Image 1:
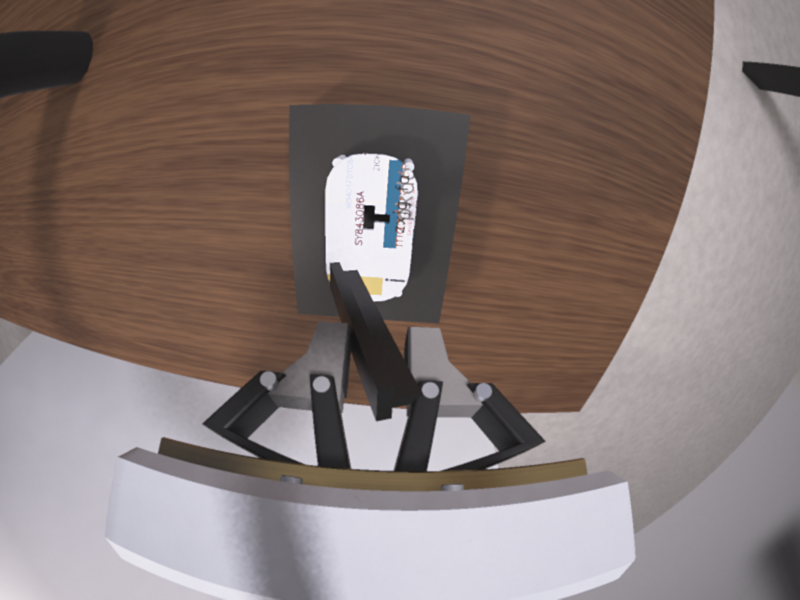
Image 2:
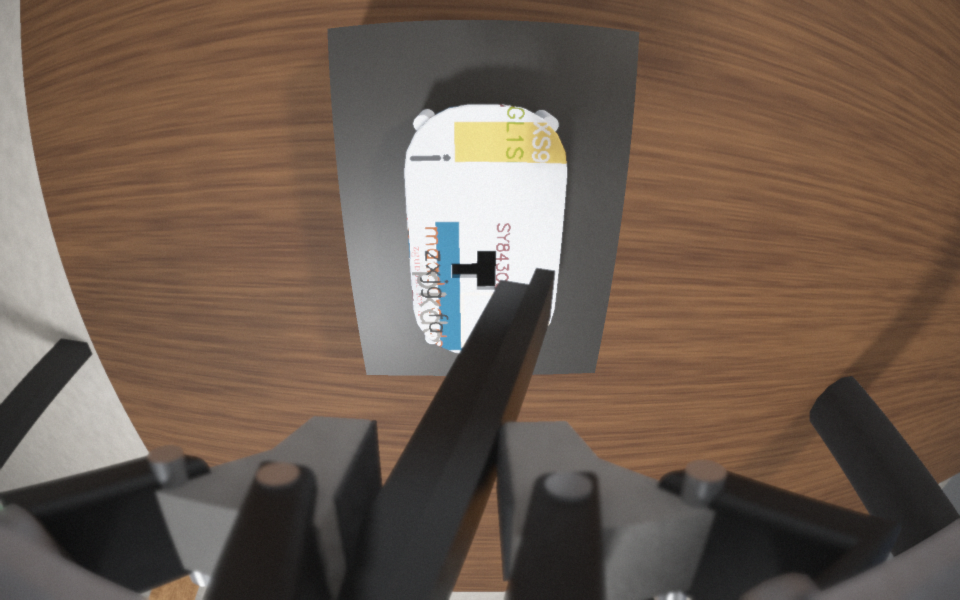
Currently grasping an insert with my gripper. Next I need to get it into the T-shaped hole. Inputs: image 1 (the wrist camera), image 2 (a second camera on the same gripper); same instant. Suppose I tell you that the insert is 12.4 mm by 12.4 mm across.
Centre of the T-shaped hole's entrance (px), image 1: (376, 218)
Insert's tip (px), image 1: (343, 274)
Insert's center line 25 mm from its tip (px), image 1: (355, 302)
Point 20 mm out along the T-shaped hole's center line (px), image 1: (373, 230)
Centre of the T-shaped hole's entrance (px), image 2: (473, 270)
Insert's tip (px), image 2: (526, 290)
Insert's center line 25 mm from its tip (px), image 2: (496, 357)
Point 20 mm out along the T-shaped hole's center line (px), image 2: (474, 303)
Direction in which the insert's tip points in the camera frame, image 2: [0.31, -0.49, 0.81]
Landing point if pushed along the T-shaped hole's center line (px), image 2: (511, 227)
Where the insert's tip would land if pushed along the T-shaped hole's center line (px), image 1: (354, 242)
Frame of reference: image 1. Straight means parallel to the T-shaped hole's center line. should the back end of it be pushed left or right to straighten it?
left
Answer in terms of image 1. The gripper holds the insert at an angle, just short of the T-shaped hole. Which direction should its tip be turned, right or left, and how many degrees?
Right, 18 degrees
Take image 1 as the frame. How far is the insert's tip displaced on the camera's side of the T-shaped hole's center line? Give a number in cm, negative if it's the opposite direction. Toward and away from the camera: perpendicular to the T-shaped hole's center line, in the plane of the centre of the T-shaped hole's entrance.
-1.7
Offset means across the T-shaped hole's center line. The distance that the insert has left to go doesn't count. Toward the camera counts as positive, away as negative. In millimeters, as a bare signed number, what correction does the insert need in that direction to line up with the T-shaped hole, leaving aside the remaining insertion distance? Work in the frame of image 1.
17
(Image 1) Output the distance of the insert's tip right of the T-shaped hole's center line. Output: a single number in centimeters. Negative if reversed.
-0.8
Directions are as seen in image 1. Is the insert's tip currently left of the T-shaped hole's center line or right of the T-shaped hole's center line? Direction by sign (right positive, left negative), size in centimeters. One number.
-0.8
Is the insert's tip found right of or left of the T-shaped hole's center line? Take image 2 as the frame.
Right
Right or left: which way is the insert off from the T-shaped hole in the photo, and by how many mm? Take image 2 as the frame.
Right, 13 mm
